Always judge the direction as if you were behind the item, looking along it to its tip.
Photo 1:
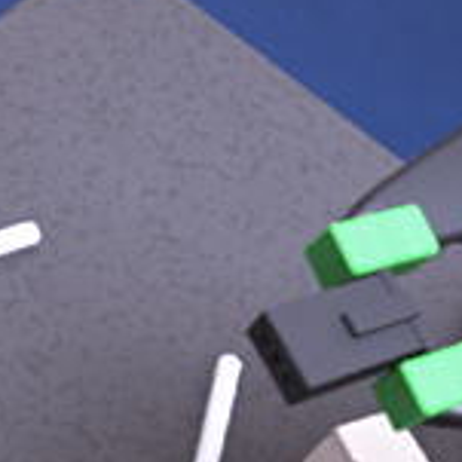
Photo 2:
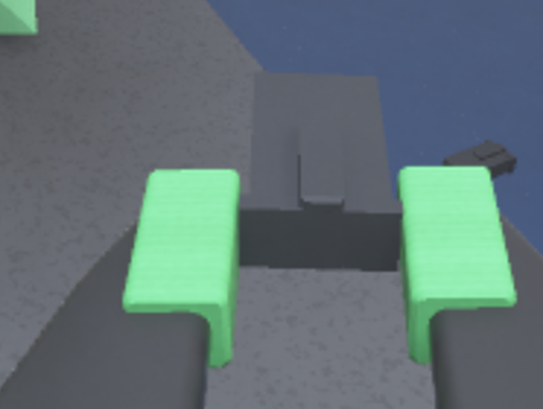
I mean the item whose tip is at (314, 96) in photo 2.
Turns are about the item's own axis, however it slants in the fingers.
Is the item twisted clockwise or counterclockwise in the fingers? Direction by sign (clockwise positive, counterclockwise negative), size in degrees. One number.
+4
